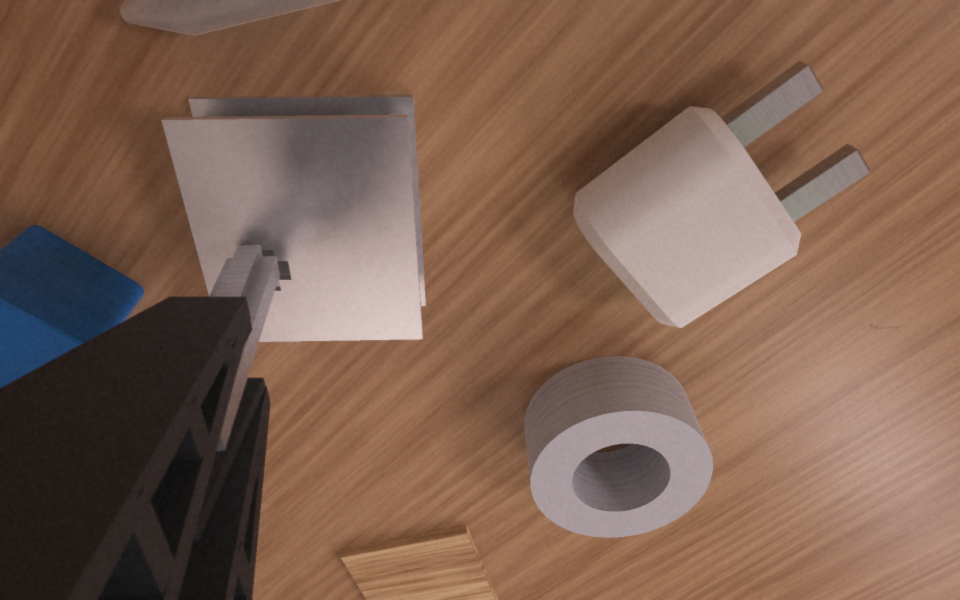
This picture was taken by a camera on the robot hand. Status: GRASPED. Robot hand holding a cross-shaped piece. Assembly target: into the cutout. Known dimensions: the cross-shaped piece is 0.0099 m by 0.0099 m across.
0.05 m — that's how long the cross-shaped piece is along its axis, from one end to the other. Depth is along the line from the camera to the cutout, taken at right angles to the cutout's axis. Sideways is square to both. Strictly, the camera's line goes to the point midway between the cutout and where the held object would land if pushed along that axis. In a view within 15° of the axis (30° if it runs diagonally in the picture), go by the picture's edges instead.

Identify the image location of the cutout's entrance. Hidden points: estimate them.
(266, 270)
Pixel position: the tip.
(253, 266)
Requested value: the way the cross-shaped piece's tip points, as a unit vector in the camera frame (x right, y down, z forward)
[-0.10, -0.53, 0.84]
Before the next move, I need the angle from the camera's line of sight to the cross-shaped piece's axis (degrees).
32.2
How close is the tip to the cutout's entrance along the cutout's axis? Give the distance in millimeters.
3.4 mm
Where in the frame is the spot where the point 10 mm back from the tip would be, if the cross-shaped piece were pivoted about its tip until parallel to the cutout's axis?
(239, 292)
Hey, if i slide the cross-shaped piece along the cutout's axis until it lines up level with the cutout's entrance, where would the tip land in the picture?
(258, 258)
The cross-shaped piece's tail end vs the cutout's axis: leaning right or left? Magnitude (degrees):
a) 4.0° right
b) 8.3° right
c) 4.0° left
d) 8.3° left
a
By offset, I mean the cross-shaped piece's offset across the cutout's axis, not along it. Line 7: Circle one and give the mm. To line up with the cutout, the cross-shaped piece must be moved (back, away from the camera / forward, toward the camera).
Back, away from the camera, 1.9 mm
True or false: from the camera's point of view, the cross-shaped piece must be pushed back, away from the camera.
True
